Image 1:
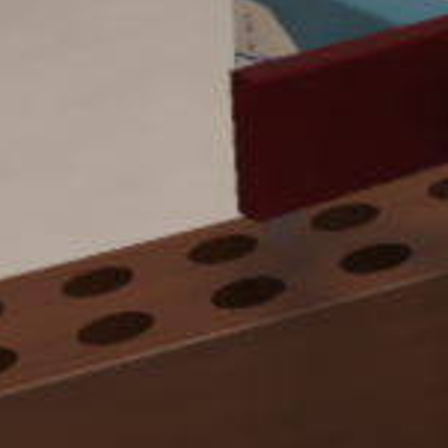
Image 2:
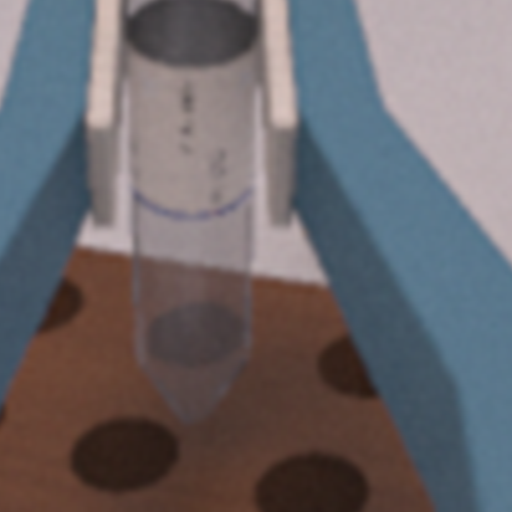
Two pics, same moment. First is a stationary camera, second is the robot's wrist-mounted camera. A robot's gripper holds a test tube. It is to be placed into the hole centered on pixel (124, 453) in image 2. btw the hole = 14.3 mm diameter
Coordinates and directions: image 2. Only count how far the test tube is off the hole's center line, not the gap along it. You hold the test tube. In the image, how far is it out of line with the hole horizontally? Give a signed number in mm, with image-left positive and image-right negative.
-9.3 mm
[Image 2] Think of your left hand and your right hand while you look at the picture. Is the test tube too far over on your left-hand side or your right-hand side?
It's too far over on the right-hand side.
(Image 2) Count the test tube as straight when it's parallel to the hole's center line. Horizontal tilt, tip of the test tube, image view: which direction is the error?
Left
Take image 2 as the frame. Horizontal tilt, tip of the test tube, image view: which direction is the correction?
Right
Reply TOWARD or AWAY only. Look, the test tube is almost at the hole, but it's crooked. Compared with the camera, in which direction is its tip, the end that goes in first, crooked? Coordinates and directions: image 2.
AWAY
